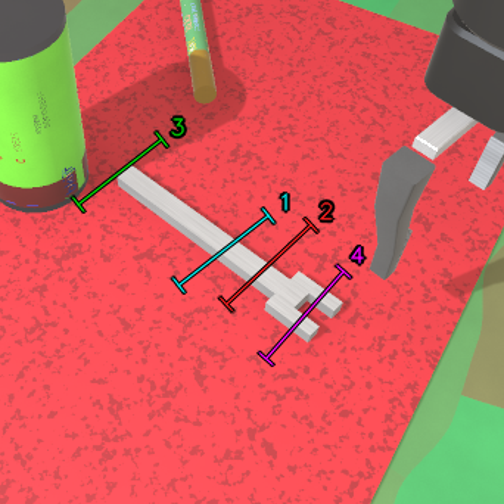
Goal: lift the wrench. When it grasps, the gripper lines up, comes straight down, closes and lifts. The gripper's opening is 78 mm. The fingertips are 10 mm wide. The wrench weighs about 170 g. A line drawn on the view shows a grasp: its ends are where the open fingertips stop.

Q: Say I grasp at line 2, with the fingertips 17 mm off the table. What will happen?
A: The fingers miss it, and close on air.
